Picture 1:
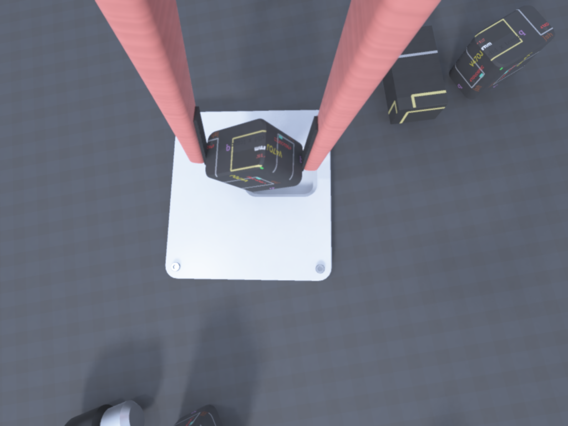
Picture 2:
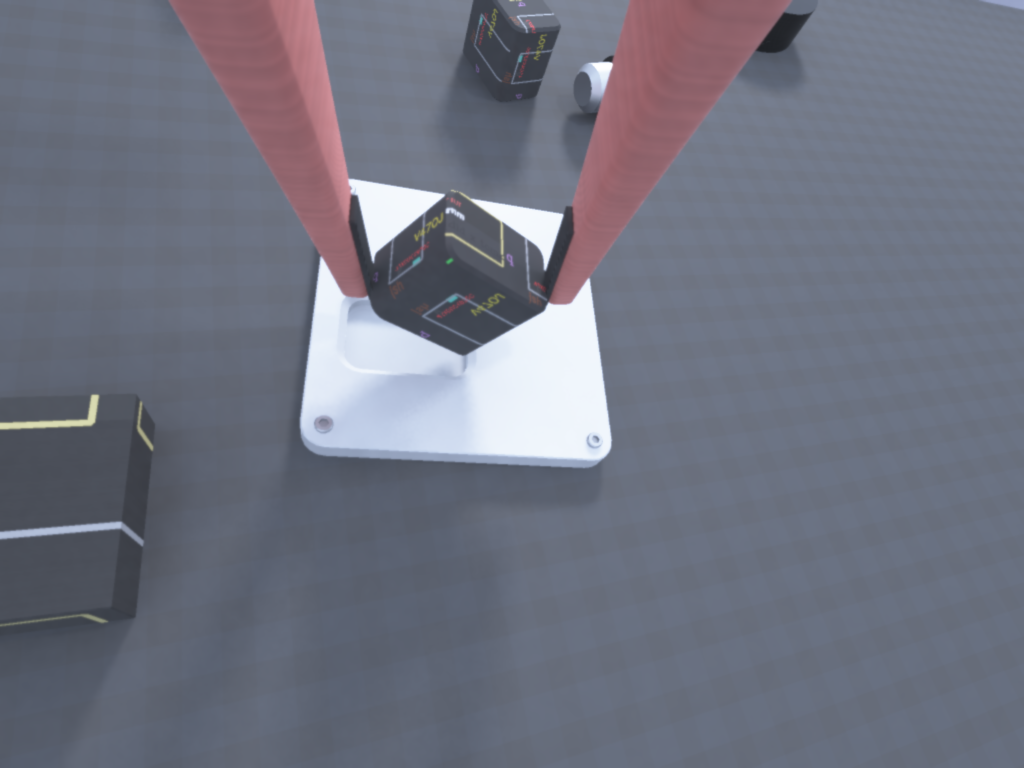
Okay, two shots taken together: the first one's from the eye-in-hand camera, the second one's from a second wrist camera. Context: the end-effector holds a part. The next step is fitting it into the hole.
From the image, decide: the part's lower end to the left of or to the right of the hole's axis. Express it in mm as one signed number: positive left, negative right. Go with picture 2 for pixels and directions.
-2

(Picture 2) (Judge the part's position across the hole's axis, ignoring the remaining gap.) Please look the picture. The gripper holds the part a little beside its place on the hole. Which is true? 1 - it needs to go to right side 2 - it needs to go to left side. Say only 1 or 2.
2

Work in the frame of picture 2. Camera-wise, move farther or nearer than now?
Nearer

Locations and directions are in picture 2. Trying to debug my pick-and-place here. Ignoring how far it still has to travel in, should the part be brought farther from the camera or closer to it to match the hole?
Closer

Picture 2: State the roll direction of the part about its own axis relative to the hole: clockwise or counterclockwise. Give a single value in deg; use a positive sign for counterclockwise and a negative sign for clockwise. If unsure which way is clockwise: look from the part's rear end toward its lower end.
-1.2

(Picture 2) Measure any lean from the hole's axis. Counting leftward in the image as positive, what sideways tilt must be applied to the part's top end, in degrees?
29.9°

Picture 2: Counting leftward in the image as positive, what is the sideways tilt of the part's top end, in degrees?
-29.9°

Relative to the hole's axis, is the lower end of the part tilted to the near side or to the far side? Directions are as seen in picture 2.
Near side

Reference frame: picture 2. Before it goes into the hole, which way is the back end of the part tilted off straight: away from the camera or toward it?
The back end is tilted 5.1° away from the camera.
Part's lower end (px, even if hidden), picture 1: (274, 168)
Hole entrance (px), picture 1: (280, 172)
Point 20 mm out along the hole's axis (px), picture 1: (277, 158)
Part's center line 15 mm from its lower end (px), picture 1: (254, 159)
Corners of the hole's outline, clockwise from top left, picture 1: (248, 151), (313, 151), (313, 193), (247, 193)
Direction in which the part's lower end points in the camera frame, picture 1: [0.56, 0.16, 0.81]
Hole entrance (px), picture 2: (409, 334)
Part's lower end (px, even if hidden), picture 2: (422, 305)
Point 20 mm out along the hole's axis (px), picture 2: (419, 290)
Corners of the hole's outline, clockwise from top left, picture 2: (349, 293), (468, 307), (469, 374), (342, 363)
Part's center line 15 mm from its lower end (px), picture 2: (460, 279)
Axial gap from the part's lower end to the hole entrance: 11 mm
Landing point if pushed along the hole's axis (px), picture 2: (416, 329)
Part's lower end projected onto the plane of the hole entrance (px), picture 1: (276, 175)

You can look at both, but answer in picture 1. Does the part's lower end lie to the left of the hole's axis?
Yes

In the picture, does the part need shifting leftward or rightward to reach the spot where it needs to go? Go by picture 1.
It needs shifting rightward.
